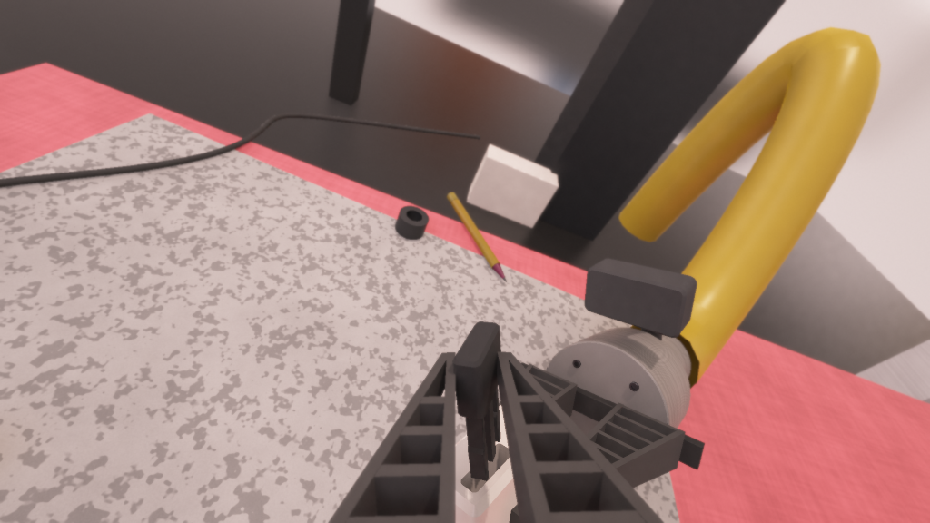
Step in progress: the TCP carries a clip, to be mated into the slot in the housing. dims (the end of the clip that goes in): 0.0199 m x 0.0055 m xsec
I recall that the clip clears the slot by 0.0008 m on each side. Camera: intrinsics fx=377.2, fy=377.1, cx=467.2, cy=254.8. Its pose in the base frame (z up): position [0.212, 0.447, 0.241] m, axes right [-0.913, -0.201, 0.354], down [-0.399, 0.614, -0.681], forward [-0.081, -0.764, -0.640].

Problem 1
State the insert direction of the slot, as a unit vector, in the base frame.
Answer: [-0.43, 0.33, -0.84]
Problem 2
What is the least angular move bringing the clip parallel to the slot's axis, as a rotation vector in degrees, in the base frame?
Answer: [0, -2, -1]
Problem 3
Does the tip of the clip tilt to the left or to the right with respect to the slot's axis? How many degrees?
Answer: 3 degrees right
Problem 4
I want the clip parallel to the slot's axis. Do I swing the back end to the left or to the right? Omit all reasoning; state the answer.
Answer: Right
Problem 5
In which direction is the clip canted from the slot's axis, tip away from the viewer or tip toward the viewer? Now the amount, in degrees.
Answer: 0 degrees
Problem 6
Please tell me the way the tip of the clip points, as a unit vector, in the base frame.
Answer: [-0.47, 0.32, -0.82]
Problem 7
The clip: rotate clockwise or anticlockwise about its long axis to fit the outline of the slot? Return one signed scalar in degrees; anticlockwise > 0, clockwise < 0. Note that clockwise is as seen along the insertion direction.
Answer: -23
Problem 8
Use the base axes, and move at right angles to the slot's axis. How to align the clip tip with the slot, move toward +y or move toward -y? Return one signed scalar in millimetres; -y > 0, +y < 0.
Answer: 0
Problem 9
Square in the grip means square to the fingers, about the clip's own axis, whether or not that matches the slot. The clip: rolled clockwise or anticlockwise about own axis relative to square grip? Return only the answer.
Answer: Clockwise
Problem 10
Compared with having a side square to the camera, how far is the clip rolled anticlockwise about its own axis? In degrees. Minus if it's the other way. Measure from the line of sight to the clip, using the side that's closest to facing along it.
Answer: -20
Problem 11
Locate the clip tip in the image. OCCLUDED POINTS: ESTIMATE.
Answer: (486, 456)
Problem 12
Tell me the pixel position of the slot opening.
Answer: (487, 466)
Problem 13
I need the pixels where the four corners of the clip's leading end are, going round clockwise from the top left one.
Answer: (486, 435), (501, 438), (487, 481), (470, 477)
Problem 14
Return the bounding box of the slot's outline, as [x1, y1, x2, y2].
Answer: [460, 443, 512, 492]
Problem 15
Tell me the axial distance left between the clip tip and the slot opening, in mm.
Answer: 4
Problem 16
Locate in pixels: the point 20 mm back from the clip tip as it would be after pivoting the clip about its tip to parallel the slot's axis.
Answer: (485, 407)
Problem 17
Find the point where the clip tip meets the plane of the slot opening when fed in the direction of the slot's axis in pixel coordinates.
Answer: (486, 466)
